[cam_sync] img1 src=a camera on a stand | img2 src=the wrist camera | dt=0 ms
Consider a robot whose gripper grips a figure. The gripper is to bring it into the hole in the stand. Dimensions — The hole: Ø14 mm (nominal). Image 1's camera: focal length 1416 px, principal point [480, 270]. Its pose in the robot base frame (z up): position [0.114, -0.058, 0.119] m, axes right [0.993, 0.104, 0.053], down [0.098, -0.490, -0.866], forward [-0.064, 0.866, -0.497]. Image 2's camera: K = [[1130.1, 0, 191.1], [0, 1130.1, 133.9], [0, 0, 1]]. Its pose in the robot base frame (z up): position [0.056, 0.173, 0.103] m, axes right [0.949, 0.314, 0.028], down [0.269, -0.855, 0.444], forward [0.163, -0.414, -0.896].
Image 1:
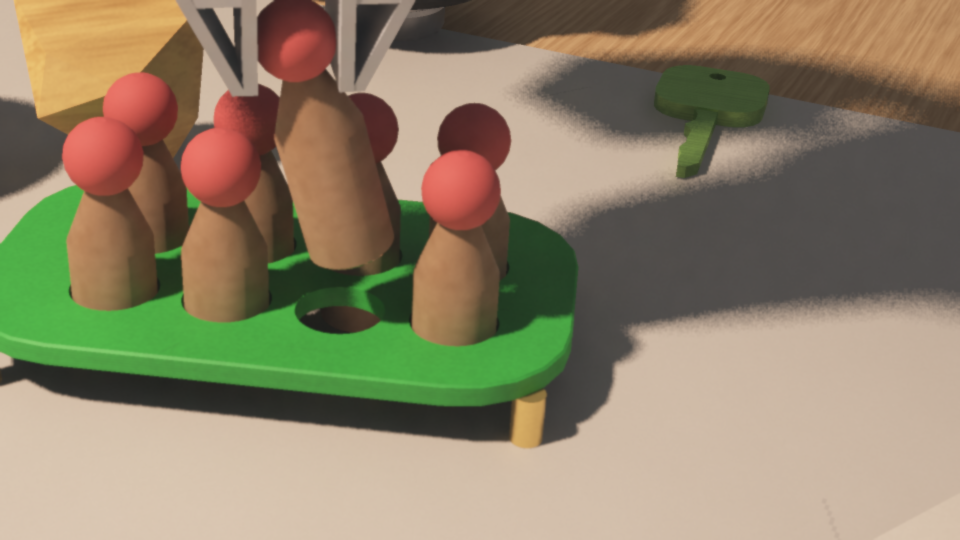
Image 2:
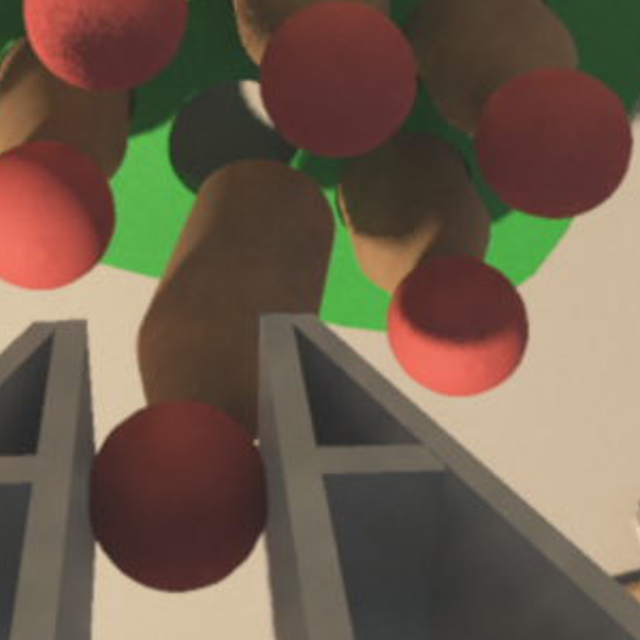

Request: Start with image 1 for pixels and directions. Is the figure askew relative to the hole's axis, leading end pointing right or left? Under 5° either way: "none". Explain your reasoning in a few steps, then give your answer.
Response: Leading end at [352, 246]
30 mm back along its center line: [302, 67]
If it were straight, that would be at [354, 59]
The difference has a component of 51.9 px left
At about 7.22 px/mm, that's 51.9 / 7.22 = 7.2 mm
Its tail end leans asin(7.2 / 30) = 14° that way, so its leading end points right
=> Right
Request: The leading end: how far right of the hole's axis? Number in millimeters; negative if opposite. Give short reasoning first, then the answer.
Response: Leading end at [352, 246], hole at [339, 310]
Gap along the axis ≈ 11.9 mm
Pushed straight in, it lands at [351, 314]
Its miss has a component of 11.9 px right
Scale that way ≈ 6.49 px/mm
Offset = 11.9 / 6.49 = 1.8 mm
=> 1.8
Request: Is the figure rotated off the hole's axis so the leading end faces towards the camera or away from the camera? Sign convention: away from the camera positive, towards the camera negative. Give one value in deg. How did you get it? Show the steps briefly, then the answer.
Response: If it were straight, the figure would be seen about 61° from end-on
It's seen about 59° from end-on
Its tail end leans 61 - 59 = 2° towards the camera, so its leading end points away from the camera
=> 2
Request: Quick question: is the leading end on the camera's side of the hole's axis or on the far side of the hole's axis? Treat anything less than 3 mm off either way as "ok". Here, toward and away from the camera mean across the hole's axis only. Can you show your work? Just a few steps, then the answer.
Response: Image 1: leading end at [352, 246], hole at [339, 310]
Image 2: leading end at [264, 220], hole at [237, 145]
Let g be the gap along the axis, d the offset away from image 1's camera, and s the offset to the right in image 1
s ≈ 1.8 mm
In image 1 it looks 9.5 mm out along the axis: 0.85 g + 0.52 d = 9.5
In image 2 it looks 7.0 mm out along the axis: 0.46 g - 0.85 d + 0.25 s = 7.0
Solving: g = 11.9 mm, d = -1.2 mm
=> ok
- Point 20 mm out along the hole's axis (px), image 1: [340, 195]
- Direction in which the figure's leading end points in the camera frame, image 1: [0.18, 0.82, 0.54]
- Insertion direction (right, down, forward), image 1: [-0.05, 0.87, 0.50]
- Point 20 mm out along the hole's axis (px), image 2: [253, 254]
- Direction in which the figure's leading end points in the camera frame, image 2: [0.22, -0.44, 0.87]
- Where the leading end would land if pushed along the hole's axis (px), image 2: [253, 159]
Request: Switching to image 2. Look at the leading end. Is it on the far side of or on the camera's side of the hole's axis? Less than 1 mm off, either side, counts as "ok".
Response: Far side
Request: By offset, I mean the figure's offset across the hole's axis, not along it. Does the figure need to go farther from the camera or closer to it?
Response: Closer to the camera, by 1.8 mm.
